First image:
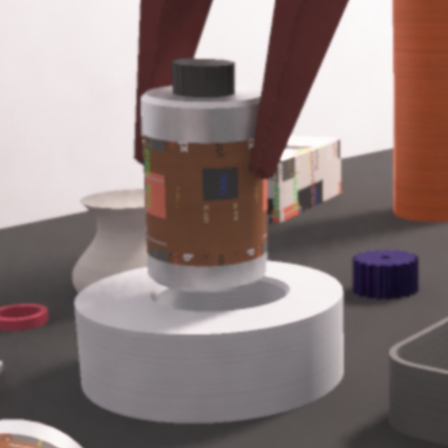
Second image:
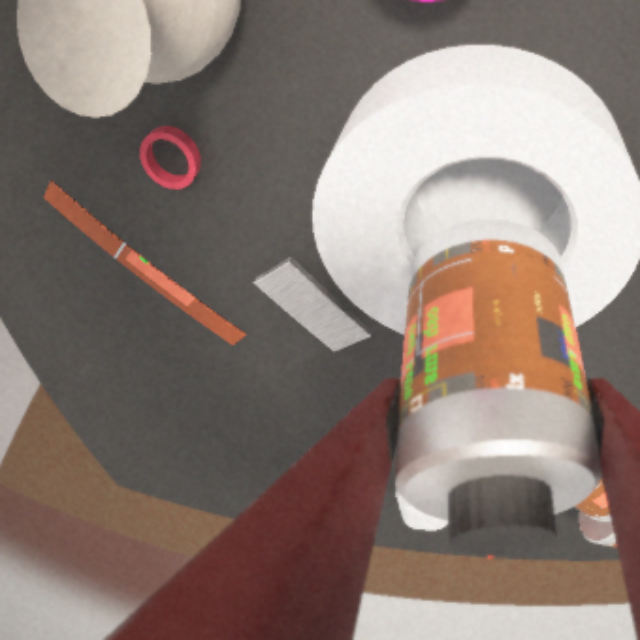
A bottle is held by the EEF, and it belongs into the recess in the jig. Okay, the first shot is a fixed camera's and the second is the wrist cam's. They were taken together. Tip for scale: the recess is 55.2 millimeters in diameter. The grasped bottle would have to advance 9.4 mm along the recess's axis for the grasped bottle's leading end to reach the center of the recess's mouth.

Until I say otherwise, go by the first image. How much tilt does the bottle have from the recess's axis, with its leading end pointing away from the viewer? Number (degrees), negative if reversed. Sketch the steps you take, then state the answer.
If it were straight, the bottle would be seen about 75° from end-on
It's seen about 72° from end-on
Its rear end leans 75 - 72 = 3° toward the viewer, so its leading end points away from the viewer
Answer: 3

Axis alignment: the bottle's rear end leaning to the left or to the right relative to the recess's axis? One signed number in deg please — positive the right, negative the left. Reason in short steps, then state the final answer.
Leading end at (207,274)
50 mm back along its center line: (205,155)
If it were straight, that would be at (201,154)
The difference has a component of 3.8 px to the right
At about 2.52 px/mm, that's 3.8 / 2.52 = 1.5 mm
Its rear end leans asin(1.5 / 50) = 2° that way, so its leading end points to the left
Answer: 2

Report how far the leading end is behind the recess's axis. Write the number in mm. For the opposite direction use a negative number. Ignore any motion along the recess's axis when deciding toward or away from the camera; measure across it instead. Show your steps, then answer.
The first image: leading end at (207,274), recess at (220,291)
The second image: leading end at (486,274), recess at (487,234)
Let g be the gap along the axis, d the offset away from the first image's camera, and s the offset to the right in the first image
s ≈ -5.2 mm
In the first image it looks 7.0 mm out along the axis: 0.96 g + 0.27 d = 7.0
In the second image it looks 12.9 mm out along the axis: 0.63 g - 0.64 d - 0.45 s = 12.9
Solving: g = 9.3 mm, d = -7.3 mm
Answer: -7.3
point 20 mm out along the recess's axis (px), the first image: (218,245)
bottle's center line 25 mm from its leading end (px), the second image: (490,334)
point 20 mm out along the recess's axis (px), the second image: (486,276)
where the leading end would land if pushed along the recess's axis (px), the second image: (486,255)
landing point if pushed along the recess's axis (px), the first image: (208,296)

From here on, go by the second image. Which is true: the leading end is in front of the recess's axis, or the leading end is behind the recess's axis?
behind
